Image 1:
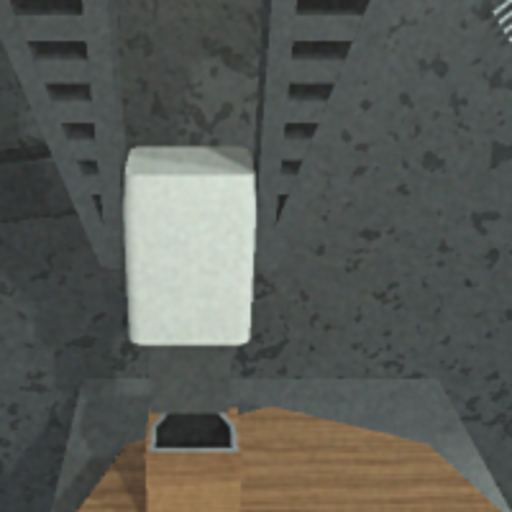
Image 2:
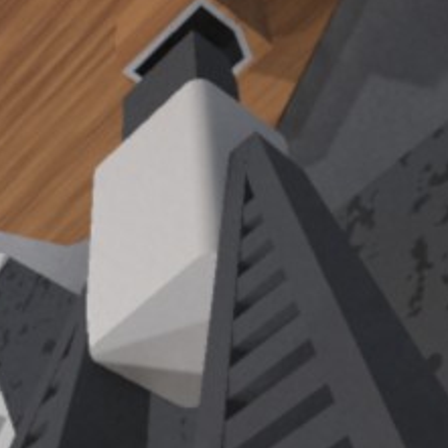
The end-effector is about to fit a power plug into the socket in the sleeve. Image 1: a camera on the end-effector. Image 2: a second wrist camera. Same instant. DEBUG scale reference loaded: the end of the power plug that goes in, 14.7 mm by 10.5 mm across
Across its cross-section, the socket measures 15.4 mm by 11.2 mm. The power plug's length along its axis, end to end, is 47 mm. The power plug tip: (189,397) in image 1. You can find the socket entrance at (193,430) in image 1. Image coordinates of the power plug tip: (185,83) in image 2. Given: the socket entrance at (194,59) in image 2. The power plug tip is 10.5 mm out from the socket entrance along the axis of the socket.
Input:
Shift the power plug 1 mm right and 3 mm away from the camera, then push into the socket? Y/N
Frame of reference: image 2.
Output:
Yes. It's already straight, so go ahead.
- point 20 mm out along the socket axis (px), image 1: (193,348)
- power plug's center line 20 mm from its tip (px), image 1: (189,308)
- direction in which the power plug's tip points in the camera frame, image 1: [0.00, 0.87, 0.49]
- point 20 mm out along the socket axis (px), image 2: (200,138)
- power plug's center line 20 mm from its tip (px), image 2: (190,172)
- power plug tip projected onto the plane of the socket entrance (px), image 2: (183,44)
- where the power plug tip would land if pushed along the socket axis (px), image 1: (189,439)
